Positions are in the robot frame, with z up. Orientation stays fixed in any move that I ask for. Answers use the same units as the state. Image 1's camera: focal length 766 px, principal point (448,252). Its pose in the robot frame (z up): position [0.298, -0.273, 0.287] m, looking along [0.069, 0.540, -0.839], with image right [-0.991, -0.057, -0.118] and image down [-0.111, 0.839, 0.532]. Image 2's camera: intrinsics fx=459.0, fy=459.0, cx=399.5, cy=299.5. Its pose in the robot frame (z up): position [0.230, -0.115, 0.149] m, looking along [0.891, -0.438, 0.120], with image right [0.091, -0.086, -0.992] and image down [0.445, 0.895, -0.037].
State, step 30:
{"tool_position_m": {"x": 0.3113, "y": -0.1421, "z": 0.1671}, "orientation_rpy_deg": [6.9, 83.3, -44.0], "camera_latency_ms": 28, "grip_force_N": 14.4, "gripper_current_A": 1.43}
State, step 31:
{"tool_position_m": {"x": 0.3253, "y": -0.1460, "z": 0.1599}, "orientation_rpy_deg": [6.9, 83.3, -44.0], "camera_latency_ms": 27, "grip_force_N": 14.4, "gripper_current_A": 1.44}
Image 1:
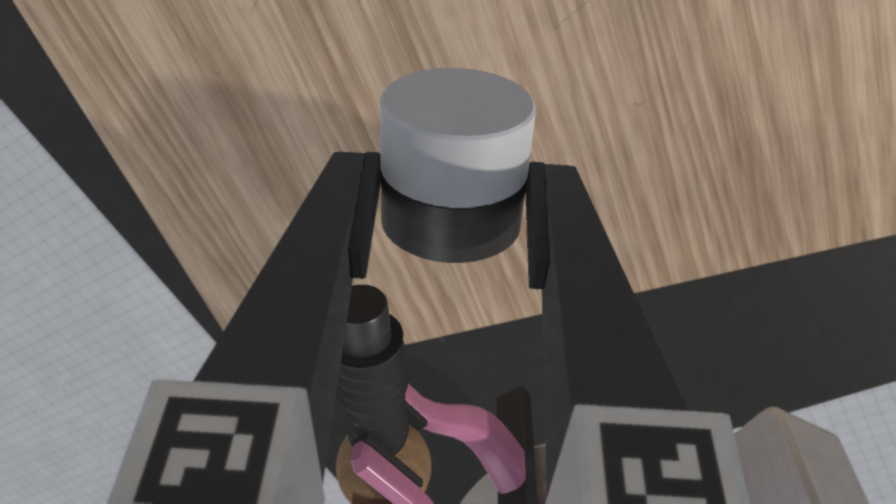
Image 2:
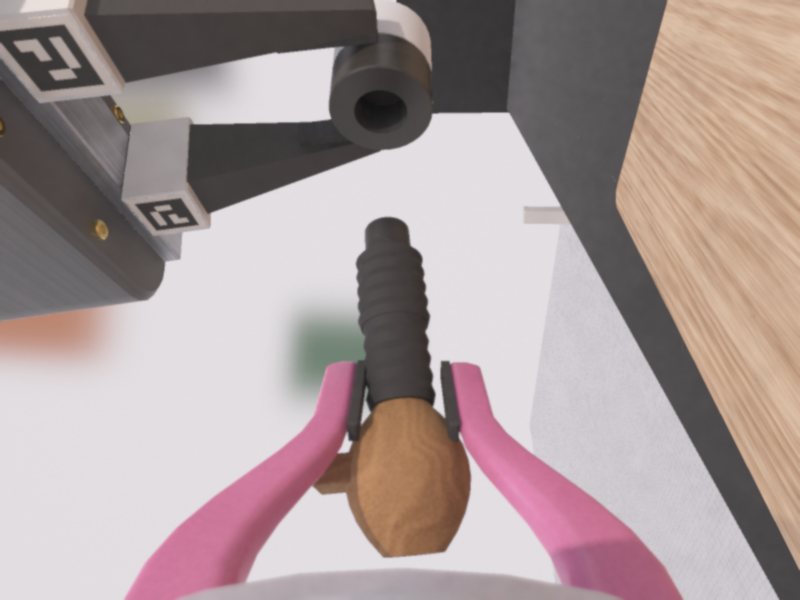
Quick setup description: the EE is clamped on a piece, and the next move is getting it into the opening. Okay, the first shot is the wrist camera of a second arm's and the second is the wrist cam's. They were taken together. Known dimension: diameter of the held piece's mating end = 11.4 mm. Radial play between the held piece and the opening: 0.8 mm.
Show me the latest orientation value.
[6.9, 83.3, -44.0]

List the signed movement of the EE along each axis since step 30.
{"x": 0.0140, "y": -0.0039, "z": -0.0072}
